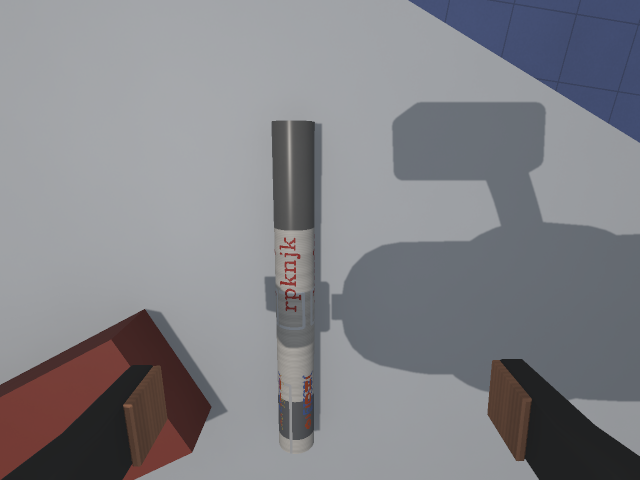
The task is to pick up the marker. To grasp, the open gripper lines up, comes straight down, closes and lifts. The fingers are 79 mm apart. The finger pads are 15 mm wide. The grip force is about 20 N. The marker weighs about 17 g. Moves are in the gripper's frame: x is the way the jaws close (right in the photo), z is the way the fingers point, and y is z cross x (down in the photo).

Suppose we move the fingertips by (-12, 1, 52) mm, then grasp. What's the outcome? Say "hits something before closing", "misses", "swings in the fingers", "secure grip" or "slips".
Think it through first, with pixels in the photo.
Open fingertips: (186, 310) and (397, 306)
Their height above the table: 24 mm
Way in: clear.
Between the pads: nothing. They close 8 mm short of it.
Answer: misses
